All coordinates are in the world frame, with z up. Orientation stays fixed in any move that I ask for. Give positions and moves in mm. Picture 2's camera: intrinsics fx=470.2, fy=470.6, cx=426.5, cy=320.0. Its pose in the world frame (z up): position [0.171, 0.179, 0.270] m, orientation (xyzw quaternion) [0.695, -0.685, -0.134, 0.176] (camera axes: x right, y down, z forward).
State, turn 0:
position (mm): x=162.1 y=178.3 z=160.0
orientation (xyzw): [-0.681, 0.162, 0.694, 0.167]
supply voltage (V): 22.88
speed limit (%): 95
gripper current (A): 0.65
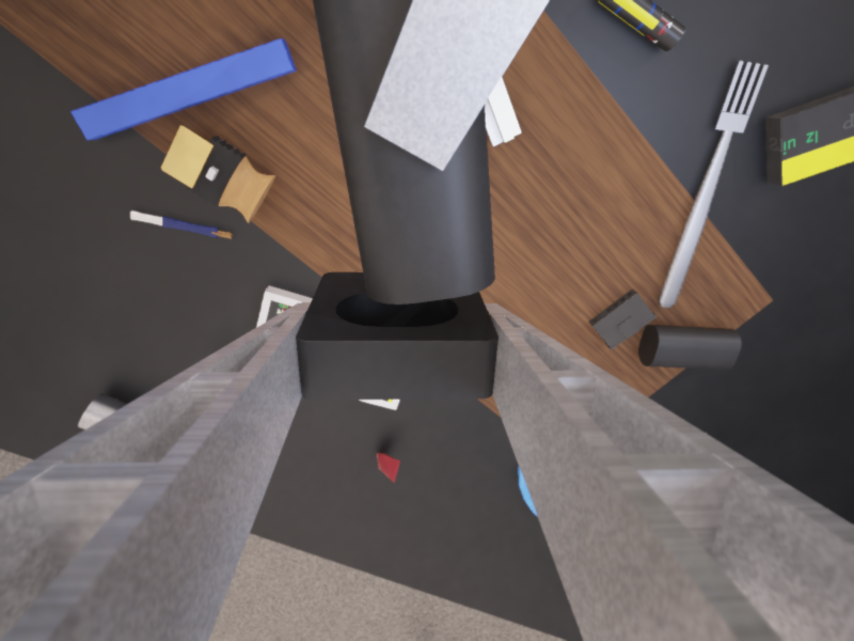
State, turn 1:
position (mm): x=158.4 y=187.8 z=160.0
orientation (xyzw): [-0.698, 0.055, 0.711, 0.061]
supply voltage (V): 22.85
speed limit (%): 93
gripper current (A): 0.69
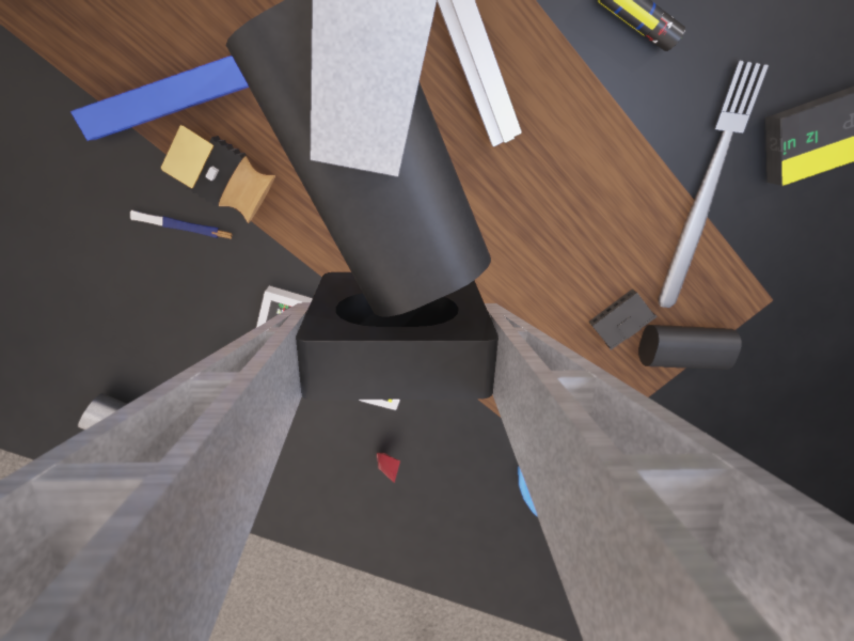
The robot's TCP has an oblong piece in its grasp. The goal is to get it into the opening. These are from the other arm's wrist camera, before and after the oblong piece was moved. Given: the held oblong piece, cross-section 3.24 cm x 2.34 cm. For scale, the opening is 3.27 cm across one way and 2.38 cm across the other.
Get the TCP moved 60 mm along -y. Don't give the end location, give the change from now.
x=0.0 y=-60.0 z=0.0
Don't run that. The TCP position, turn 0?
x=162.1 y=178.3 z=160.0
